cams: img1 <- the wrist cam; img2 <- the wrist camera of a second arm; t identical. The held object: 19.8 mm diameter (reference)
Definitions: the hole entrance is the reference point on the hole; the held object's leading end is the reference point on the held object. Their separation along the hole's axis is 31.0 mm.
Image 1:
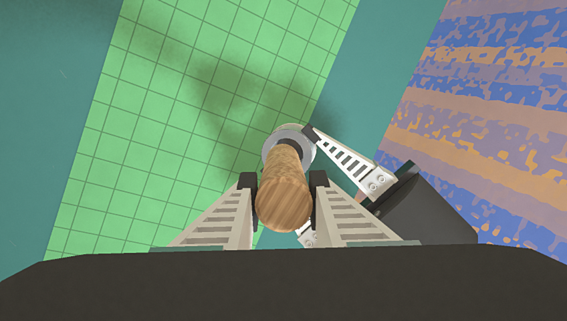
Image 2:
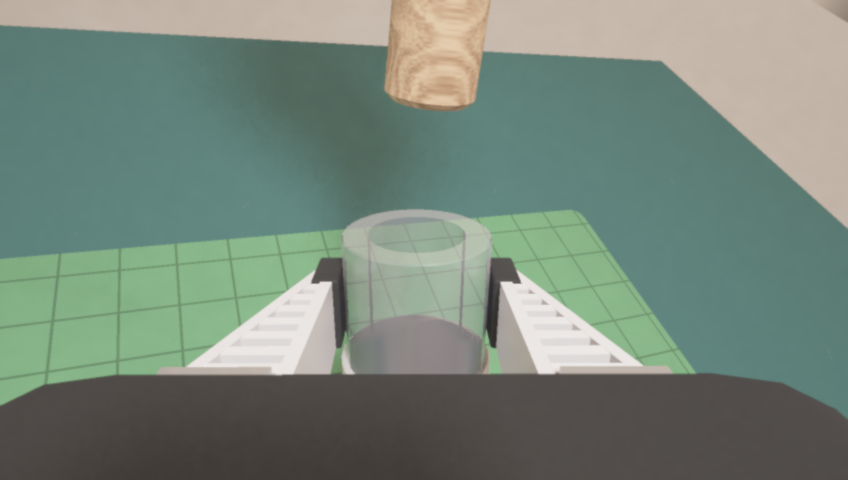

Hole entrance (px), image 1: (286, 155)
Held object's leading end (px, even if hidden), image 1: (282, 159)
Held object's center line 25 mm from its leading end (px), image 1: (282, 167)
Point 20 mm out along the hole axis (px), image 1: (282, 160)
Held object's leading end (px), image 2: (428, 101)
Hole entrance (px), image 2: (416, 233)
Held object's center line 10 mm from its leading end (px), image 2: (434, 53)
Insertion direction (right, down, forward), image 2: [-0.01, 0.92, 0.39]
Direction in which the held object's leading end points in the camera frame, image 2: [-0.12, 0.88, 0.46]
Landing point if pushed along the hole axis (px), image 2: (427, 232)
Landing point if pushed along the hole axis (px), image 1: (288, 151)
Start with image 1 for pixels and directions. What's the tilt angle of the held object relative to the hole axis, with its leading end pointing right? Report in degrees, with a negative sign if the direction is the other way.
-7.6
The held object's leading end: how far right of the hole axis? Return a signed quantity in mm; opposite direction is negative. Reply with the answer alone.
1.4
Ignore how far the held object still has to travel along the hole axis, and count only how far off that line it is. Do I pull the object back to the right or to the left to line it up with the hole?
left
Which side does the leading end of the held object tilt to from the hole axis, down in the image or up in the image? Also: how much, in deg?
0.9° down
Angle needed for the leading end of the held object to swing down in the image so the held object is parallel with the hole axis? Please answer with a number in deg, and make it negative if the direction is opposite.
-0.9
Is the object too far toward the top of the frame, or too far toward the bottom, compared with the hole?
Too far toward the top
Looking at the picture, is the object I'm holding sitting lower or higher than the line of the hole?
higher
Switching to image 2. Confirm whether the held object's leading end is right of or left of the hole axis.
Right
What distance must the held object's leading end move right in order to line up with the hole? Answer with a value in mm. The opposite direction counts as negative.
-2.5
